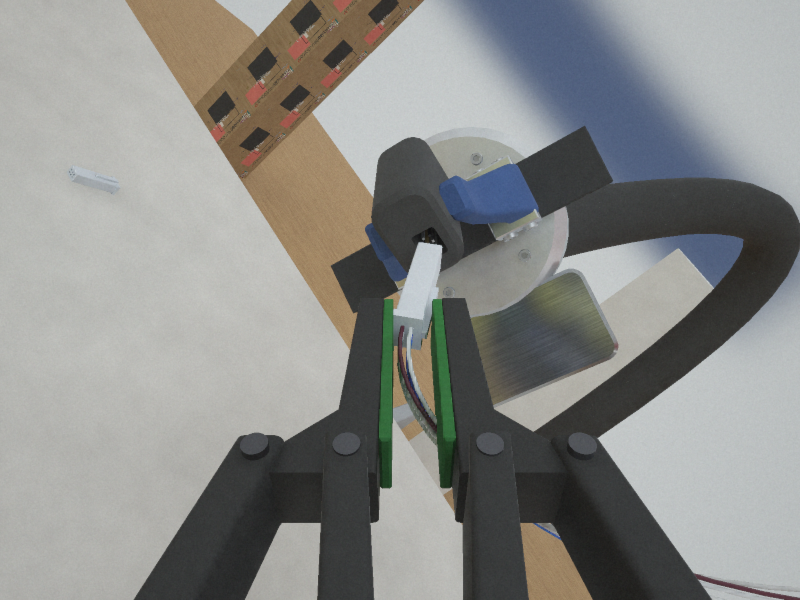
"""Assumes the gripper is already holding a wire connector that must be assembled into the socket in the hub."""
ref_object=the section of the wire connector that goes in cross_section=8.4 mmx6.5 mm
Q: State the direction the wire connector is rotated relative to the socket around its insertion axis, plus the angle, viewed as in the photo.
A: clockwise, 34.1°
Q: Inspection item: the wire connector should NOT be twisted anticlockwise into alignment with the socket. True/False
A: False
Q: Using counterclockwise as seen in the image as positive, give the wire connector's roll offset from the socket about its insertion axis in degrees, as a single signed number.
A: -34.1
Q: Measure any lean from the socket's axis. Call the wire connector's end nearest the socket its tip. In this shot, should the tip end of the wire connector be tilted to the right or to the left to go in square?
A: It should be tilted to the left.
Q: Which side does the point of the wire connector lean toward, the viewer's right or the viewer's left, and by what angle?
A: The viewer's right, 12.3°
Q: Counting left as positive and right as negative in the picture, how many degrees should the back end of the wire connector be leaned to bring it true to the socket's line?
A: -12.3°
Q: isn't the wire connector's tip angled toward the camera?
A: yes
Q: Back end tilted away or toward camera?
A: away
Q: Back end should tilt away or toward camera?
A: toward
